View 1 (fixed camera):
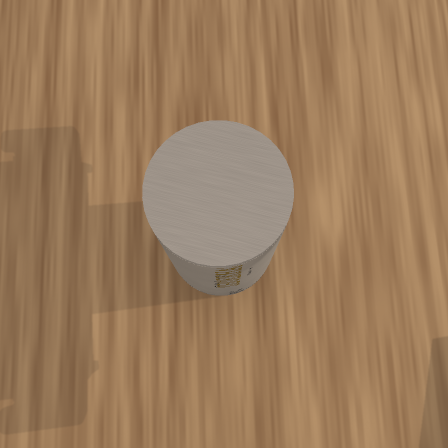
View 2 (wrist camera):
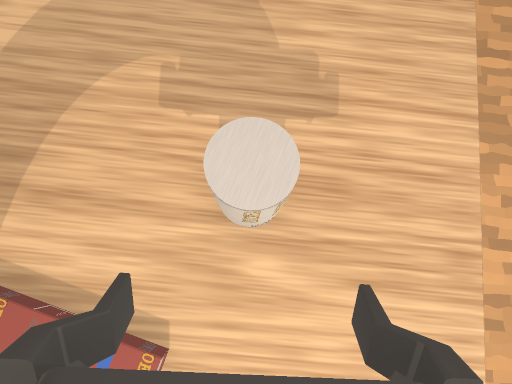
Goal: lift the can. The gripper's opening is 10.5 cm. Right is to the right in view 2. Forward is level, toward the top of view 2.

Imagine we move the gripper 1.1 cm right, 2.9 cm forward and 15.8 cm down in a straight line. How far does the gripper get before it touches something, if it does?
All the way
